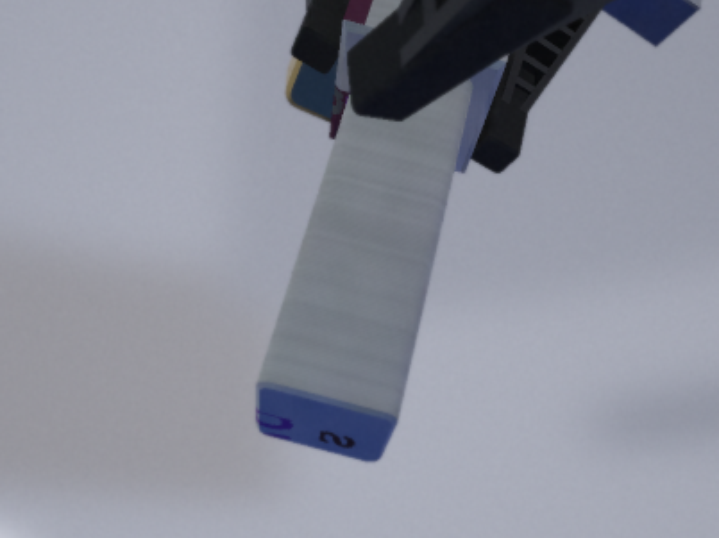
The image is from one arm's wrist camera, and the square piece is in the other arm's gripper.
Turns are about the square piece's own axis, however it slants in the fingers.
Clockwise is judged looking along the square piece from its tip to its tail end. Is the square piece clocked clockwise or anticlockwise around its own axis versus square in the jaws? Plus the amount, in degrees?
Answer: Anticlockwise, 19.5 degrees
